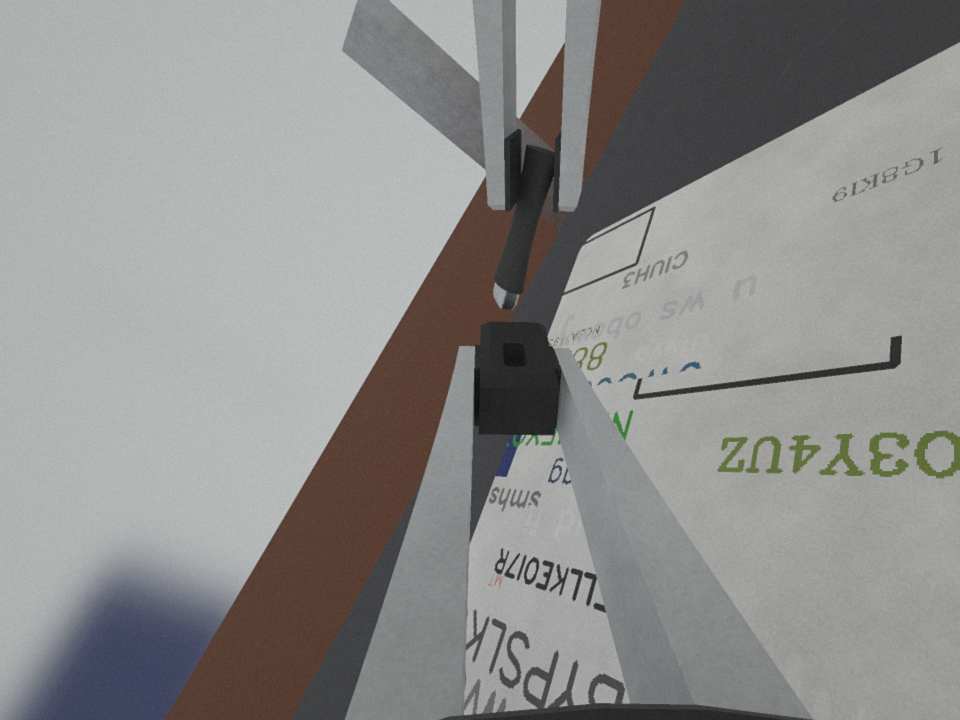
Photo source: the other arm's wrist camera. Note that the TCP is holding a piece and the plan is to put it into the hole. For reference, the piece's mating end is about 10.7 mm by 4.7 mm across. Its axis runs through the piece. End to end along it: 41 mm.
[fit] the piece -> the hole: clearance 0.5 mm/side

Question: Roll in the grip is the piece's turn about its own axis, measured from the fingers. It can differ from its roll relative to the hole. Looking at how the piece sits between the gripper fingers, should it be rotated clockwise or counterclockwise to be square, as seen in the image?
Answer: Clockwise
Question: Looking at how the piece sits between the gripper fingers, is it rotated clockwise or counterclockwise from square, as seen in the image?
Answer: Counterclockwise
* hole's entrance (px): (514, 354)
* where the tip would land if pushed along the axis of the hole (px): (502, 313)
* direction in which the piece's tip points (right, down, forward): [-0.22, 0.86, 0.46]
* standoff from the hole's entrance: 3.3 mm
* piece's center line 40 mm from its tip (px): (542, 155)
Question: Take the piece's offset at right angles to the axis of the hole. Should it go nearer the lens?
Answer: Yes
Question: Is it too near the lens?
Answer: No
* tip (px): (503, 302)
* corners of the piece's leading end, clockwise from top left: (493, 295), (505, 297), (513, 310), (500, 308)
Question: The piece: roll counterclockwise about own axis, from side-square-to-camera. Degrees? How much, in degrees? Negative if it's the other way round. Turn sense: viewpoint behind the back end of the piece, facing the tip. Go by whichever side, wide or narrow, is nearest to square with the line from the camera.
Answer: 19
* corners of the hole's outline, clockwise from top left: (502, 342), (524, 343), (527, 366), (503, 366)
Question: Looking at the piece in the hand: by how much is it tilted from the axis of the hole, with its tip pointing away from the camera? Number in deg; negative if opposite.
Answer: -3
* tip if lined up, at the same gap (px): (515, 342)
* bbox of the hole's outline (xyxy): [502, 342, 527, 366]
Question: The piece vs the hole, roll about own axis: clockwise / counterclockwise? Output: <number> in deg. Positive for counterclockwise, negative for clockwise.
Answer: 11
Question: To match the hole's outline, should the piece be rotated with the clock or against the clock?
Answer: with
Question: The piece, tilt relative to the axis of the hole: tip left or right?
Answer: left
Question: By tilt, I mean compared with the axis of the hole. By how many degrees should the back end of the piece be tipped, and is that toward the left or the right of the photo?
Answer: 12°, toward the left.
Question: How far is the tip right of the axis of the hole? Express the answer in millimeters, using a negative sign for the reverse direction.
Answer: -3.7
